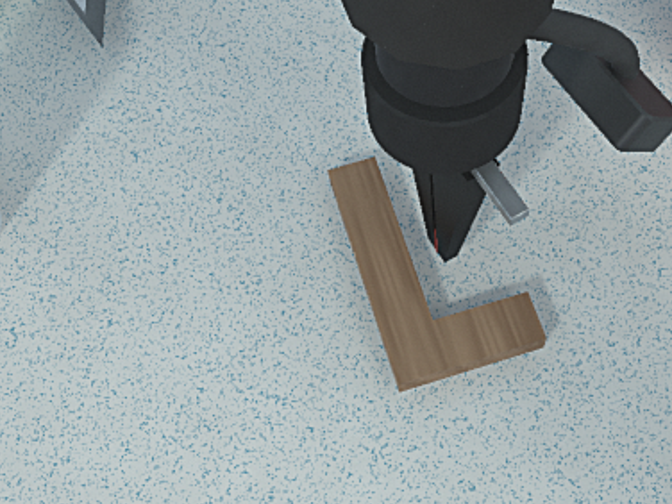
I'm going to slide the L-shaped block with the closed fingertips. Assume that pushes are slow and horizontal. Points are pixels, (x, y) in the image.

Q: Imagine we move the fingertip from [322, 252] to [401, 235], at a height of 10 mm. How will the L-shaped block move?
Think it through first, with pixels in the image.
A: In the image, it goes mostly right.
The center of mass is at [415, 288].
The push's line passes above the center of mass.
Pushing right, above the center of mass, turns it clockwise.
Answer: It slides, and turns clockwise by about 20° (seen from above).
